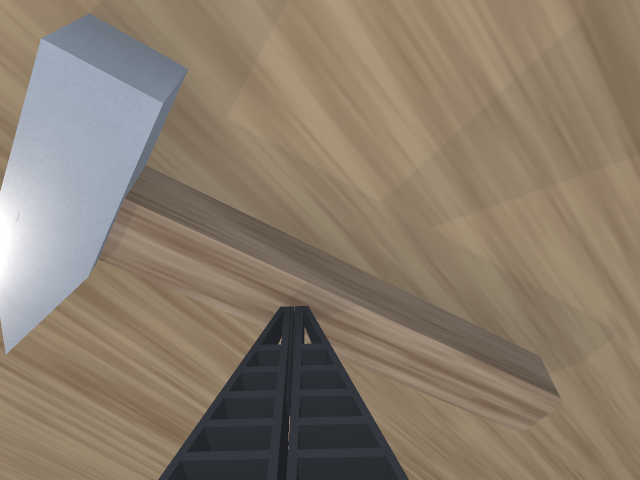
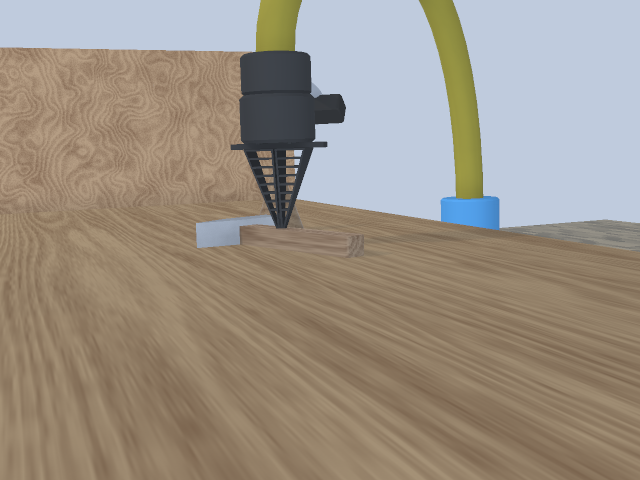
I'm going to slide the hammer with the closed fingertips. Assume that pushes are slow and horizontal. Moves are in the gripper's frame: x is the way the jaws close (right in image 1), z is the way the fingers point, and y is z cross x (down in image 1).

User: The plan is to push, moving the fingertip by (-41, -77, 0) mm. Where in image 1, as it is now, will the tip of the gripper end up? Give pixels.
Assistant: (108, 85)

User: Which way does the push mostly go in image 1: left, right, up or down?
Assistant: up

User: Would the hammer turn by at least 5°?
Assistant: Yes

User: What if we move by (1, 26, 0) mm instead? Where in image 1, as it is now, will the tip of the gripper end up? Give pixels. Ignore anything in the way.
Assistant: (300, 366)
